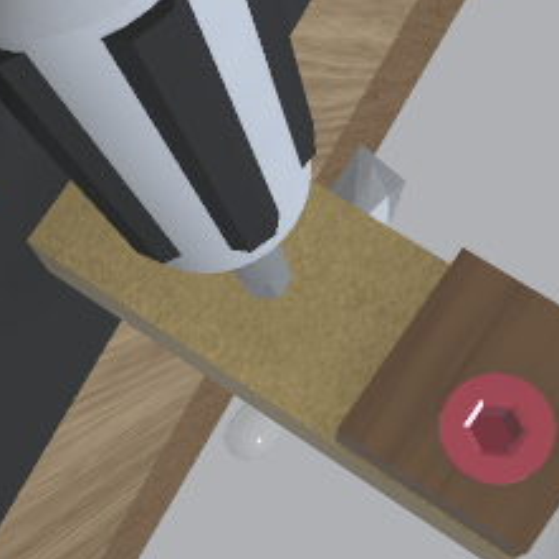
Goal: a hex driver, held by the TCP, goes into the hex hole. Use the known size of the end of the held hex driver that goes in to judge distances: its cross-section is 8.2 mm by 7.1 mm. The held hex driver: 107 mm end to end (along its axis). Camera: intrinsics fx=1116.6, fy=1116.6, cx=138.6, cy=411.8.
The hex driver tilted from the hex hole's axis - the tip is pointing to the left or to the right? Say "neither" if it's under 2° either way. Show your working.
Tip at [267, 277]
50 mm back along its center line: [203, 162]
If it were straight, that would be at [255, 146]
The difference has a component of 52.5 px to the left
At about 8.71 px/mm, that's 52.5 / 8.71 = 6.0 mm
Its tail end leans asin(6.0 / 50) = 7° that way, so its tip points to the right
Final answer: right

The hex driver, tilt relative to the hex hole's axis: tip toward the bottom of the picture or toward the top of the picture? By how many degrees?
2° up

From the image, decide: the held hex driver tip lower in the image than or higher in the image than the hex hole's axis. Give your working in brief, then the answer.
Tip at [267, 277], hex hole at [497, 427]
Gap along the axis ≈ 15.1 mm
Pushed straight in, it lands at [269, 303]
Its miss has a component of 131.1 px toward the top of the picture
Scale that way ≈ 5.83 px/mm
Offset = 131.1 / 5.83 = 22.5 mm
Final answer: higher
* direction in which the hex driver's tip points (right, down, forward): [0.26, 0.15, 0.95]
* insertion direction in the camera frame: [0.14, 0.18, 0.97]
